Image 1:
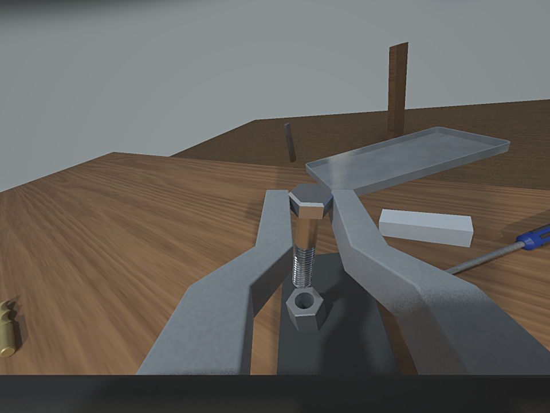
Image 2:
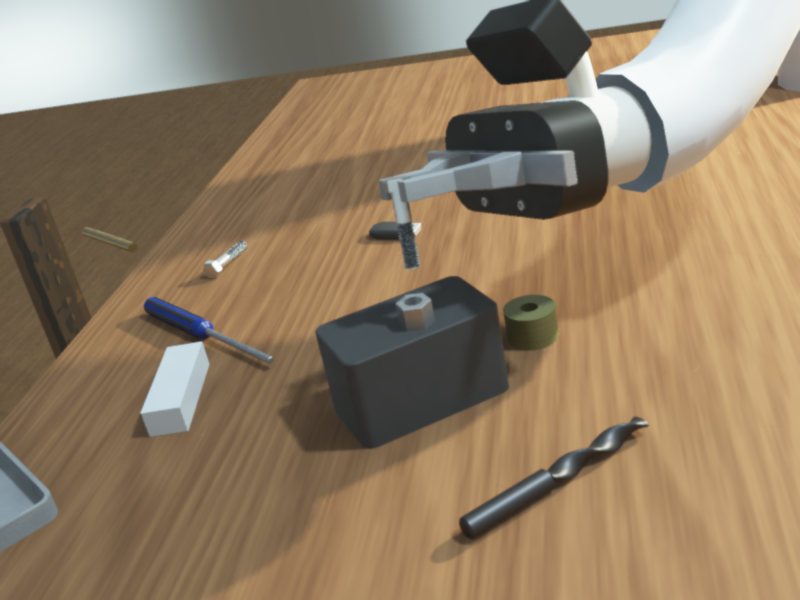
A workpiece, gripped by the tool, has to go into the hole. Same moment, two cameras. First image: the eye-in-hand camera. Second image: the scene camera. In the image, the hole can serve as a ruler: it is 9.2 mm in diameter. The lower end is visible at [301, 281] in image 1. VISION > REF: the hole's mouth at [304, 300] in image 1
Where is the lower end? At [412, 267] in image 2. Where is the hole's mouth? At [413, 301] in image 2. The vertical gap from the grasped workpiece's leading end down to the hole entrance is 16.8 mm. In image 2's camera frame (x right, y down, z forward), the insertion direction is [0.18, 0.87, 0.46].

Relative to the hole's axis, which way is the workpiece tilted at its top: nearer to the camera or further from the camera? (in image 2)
Further
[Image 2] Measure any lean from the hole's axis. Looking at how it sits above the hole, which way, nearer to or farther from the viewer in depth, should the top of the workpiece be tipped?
Toward the viewer
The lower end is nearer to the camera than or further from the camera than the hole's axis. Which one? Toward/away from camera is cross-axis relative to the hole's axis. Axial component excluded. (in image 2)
Further
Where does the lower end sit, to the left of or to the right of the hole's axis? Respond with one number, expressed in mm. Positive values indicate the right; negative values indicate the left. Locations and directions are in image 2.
2.9
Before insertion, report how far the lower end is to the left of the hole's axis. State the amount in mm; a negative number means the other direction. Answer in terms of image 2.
-2.9
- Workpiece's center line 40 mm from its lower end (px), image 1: [309, 203]
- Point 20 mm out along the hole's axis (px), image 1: [297, 269]
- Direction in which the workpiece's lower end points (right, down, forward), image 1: [0.00, 0.81, 0.59]
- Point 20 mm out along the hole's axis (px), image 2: [406, 264]
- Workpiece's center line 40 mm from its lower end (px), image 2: [397, 186]
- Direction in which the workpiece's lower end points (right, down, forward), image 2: [0.18, 0.95, 0.24]
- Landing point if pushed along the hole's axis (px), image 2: [418, 297]
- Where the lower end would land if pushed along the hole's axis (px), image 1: [307, 306]
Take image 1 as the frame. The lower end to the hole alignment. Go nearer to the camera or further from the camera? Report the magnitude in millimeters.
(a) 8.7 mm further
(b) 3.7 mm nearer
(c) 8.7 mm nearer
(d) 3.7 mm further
d
